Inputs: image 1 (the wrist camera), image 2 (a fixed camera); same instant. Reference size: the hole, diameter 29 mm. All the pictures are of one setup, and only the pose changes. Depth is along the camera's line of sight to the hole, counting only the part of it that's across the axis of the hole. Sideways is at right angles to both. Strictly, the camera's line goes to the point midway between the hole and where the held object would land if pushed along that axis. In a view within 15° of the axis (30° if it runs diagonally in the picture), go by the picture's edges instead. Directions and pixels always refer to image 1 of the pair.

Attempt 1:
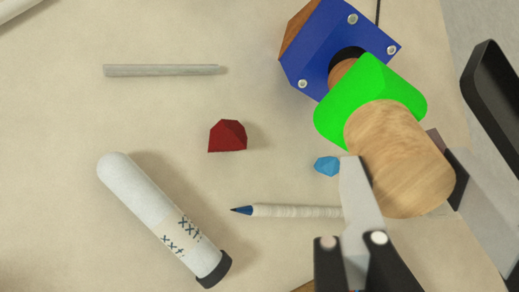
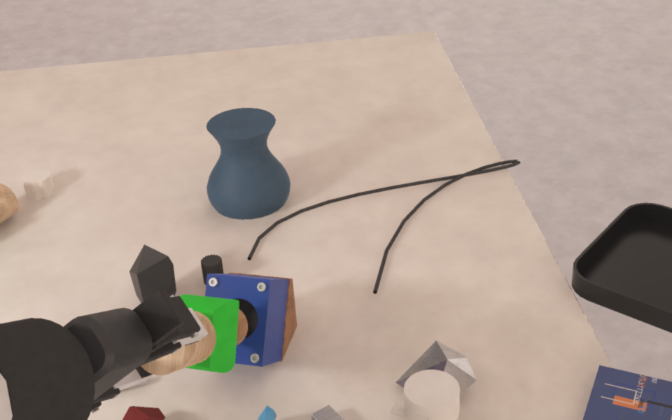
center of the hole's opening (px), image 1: (349, 67)
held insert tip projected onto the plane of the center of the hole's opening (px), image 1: (343, 71)

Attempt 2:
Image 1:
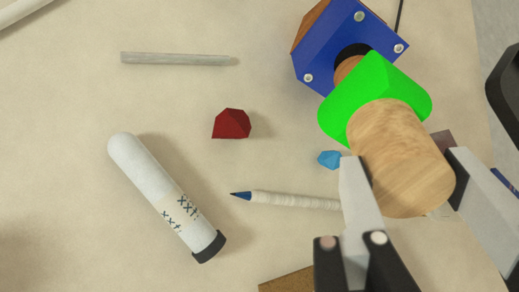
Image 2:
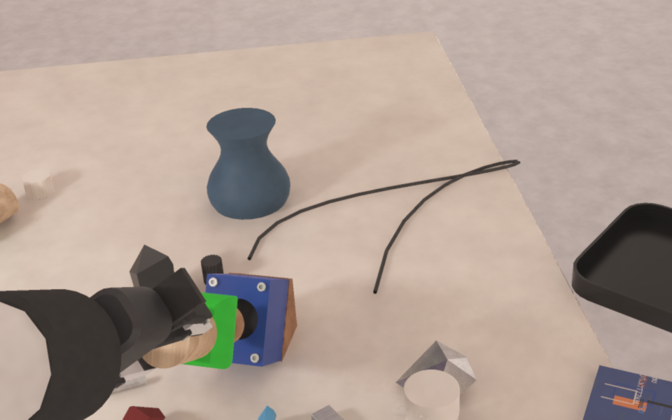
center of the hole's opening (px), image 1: (355, 64)
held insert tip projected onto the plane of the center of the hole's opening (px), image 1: (349, 64)
